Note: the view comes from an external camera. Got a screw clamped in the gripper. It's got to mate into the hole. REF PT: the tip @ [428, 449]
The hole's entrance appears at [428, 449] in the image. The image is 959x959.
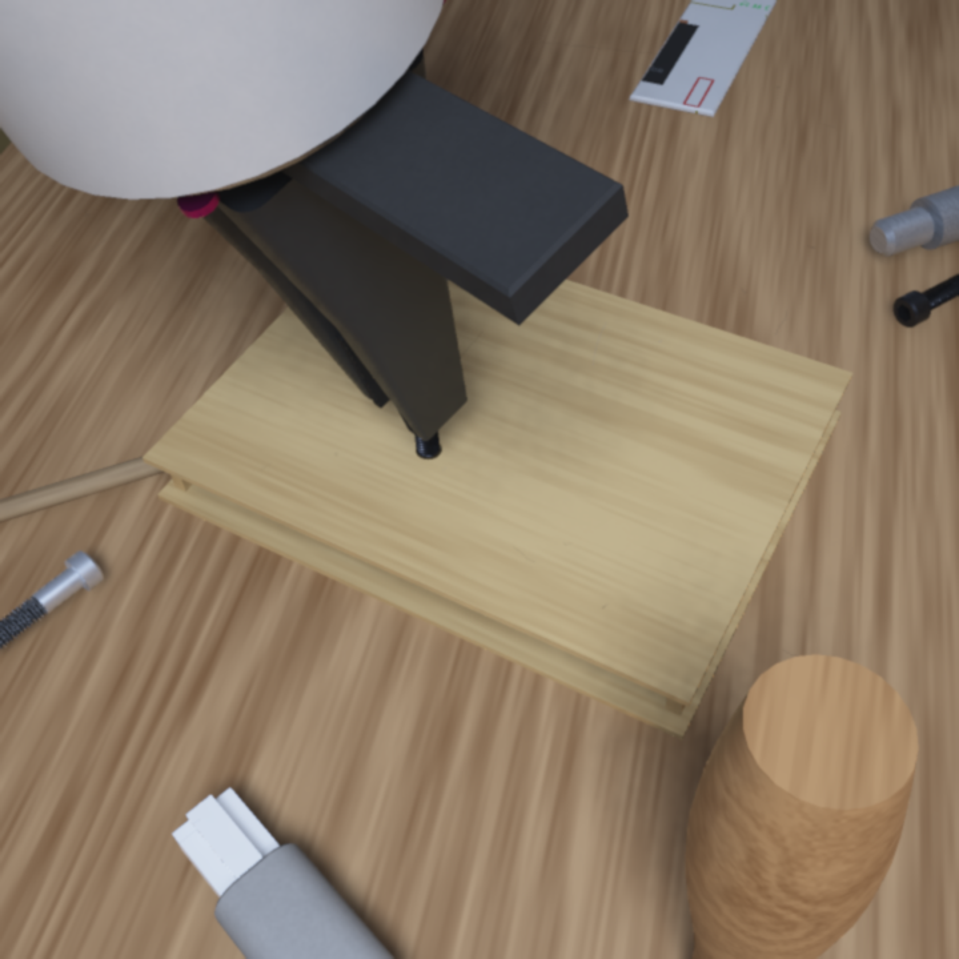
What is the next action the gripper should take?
It's lined up and straight, so push it straight in.
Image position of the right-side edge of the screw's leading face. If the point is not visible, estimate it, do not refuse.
[439, 447]
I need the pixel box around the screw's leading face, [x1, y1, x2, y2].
[416, 440, 439, 458]
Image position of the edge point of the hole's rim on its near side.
[430, 459]
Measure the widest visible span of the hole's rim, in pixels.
27
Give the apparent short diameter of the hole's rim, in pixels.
20
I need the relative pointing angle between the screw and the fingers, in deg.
15
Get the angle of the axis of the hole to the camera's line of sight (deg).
42
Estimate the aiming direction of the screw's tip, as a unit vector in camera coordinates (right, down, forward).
[0.04, 0.64, 0.77]
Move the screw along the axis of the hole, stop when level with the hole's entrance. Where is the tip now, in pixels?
[428, 449]
